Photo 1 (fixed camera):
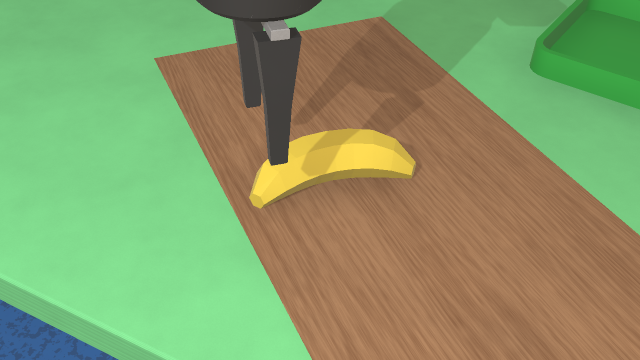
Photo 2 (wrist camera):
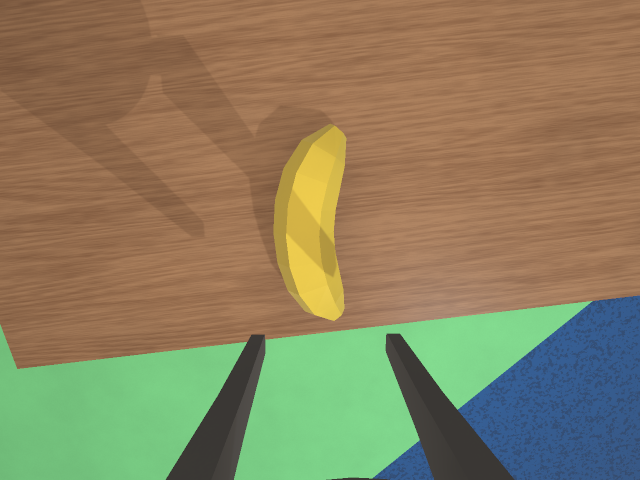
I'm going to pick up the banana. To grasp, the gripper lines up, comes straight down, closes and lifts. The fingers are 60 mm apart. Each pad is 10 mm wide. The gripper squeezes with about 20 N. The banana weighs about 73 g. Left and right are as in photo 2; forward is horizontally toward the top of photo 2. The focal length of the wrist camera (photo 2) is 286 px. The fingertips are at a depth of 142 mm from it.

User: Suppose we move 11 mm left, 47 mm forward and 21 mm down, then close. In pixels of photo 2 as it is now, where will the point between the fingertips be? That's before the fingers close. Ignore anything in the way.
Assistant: (303, 241)

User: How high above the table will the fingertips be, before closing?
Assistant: 33 mm

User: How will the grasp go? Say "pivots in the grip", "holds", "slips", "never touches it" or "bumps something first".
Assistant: never touches it
